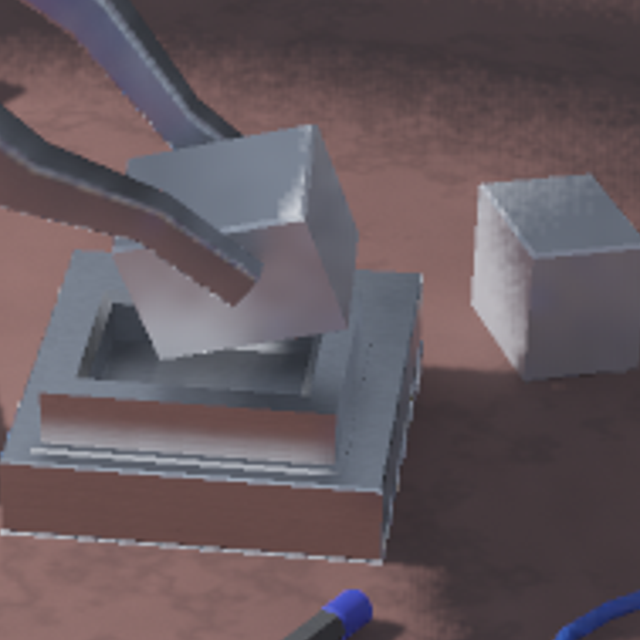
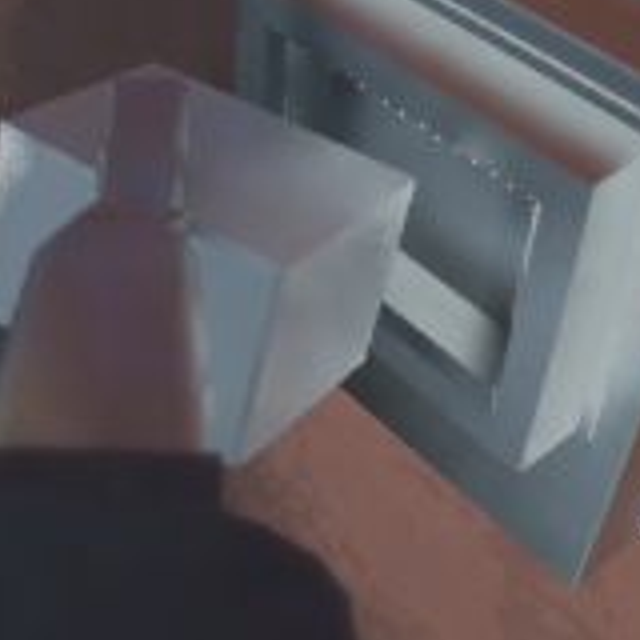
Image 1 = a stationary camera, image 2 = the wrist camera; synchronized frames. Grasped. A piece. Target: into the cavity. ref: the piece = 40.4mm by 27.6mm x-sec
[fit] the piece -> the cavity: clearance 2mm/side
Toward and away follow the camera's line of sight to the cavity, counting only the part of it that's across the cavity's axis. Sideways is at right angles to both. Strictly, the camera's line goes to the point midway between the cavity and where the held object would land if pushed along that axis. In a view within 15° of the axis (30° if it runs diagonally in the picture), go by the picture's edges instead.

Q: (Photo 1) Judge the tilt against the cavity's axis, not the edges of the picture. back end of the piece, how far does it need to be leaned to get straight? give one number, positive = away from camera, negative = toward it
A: +12°
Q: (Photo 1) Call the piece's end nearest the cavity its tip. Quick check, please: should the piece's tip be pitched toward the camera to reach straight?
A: Yes
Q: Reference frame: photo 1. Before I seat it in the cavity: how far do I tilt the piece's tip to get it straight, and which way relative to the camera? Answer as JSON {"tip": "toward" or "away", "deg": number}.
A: {"tip": "toward", "deg": 12}
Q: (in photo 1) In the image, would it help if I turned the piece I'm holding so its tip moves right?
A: No
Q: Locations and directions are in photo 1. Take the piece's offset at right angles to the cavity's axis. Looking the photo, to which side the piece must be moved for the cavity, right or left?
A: Left
